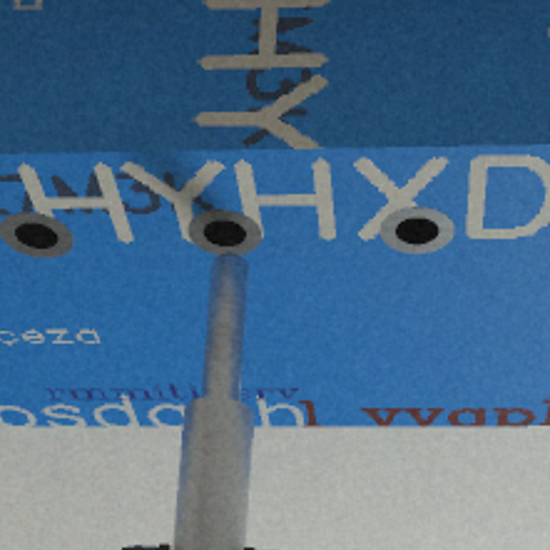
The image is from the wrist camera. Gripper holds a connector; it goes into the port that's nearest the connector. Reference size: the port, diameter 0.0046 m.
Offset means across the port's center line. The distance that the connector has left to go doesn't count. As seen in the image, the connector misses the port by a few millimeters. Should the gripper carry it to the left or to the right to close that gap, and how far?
To the left, 1 mm
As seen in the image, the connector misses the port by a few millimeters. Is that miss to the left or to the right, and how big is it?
To the right, 1 mm
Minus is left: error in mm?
1 mm
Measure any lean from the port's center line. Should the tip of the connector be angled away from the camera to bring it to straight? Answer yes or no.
yes
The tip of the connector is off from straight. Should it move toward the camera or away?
away
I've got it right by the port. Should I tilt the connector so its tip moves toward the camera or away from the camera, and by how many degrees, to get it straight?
Tip away from the camera, 2°
